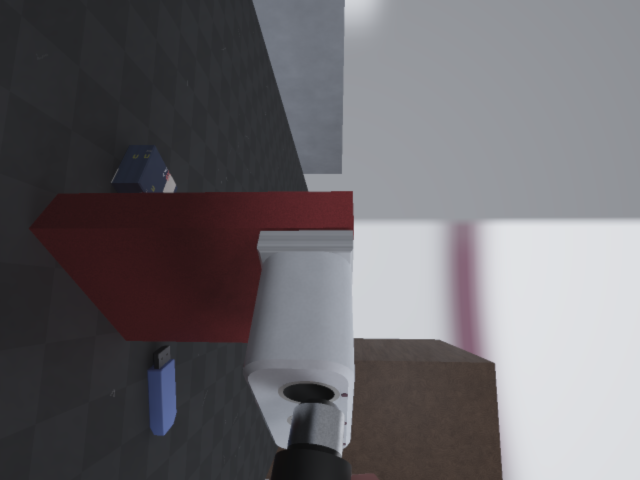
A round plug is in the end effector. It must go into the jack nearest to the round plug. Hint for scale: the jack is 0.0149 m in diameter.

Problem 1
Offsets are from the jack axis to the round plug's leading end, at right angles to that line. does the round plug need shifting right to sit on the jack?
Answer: no

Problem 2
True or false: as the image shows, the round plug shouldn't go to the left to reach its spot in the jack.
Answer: False

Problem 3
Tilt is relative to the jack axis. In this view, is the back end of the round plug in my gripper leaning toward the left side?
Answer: Yes

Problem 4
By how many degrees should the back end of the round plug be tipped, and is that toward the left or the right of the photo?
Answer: 5°, toward the right.

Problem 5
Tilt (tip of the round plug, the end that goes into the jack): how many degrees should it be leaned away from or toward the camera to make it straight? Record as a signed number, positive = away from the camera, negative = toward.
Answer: -3°

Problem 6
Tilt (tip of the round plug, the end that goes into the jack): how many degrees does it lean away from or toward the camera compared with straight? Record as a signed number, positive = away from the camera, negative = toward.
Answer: 3°

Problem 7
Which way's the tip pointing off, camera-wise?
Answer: Away from the camera.
